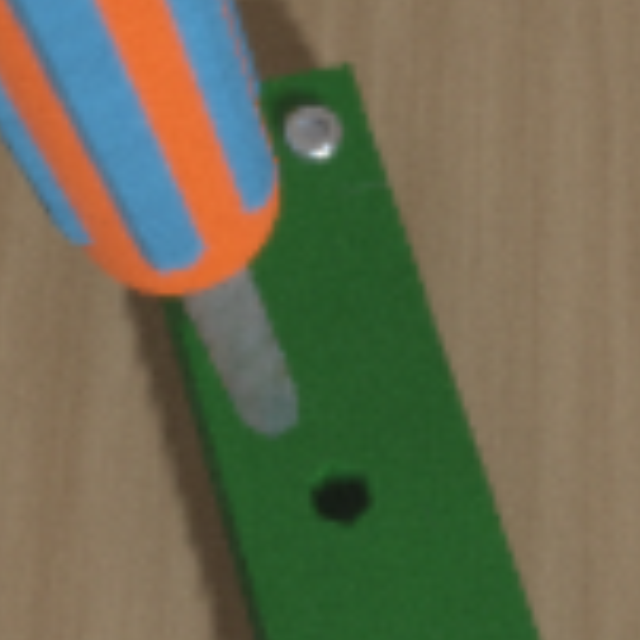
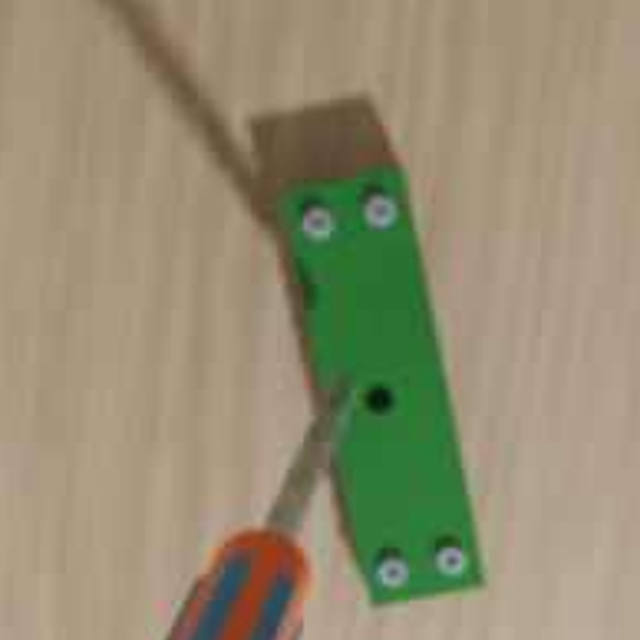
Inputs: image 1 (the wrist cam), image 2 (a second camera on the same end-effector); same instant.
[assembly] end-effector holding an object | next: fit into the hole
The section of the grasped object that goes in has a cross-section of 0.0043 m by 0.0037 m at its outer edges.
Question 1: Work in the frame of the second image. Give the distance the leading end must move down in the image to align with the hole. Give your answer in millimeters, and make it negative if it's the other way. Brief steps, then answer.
Leading end at [344, 385], hole at [379, 399]
Gap along the axis ≈ 7.5 mm
Pushed straight in, it lands at [344, 376]
Its miss has a component of 22.5 px up in the image
Scale that way ≈ 6.54 px/mm
Offset = 22.5 / 6.54 = 3.4 mm
Final answer: 3.4

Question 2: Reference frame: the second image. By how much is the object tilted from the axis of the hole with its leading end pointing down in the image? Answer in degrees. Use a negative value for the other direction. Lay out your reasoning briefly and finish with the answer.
Leading end at [344, 385]
50 mm back along its center line: [277, 538]
If it were straight, that would be at [347, 464]
The difference has a component of 77.3 px down in the image
At about 8.47 px/mm, that's 77.3 / 8.47 = 9.1 mm
Its back end leans asin(9.1 / 50) = 10° that way, so its leading end points up in the image
Final answer: -10
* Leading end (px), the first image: [270, 408]
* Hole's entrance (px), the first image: [340, 493]
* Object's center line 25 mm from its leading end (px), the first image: [235, 330]
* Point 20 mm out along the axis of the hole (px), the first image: [365, 385]
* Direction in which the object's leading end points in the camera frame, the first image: [0.18, 0.39, 0.90]
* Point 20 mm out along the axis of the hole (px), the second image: [383, 426]
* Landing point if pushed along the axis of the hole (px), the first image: [264, 447]
